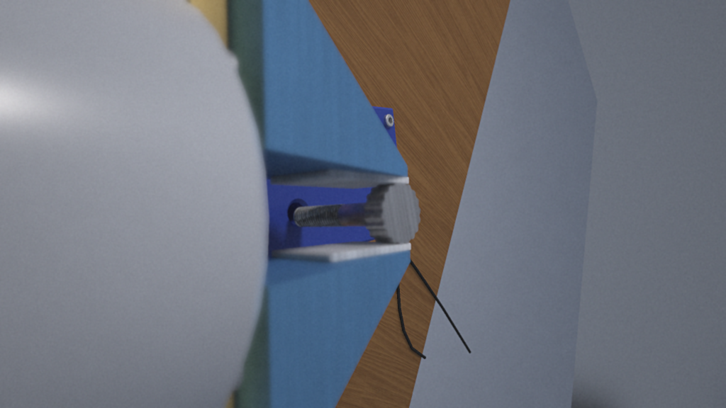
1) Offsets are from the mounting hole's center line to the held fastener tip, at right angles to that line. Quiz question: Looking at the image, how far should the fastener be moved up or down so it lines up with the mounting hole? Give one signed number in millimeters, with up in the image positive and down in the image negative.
+1.1 mm
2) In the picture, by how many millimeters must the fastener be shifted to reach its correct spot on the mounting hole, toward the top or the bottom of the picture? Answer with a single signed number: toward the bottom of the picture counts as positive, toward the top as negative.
-1.1 mm
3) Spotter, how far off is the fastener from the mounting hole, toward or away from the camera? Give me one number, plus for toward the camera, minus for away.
+1.5 mm
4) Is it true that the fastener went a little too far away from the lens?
No
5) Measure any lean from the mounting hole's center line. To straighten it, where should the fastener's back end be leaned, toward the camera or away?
It should be leaned away from the camera.
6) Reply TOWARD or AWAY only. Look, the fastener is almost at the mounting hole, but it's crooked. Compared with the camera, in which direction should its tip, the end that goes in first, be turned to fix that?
TOWARD
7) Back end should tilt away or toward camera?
away
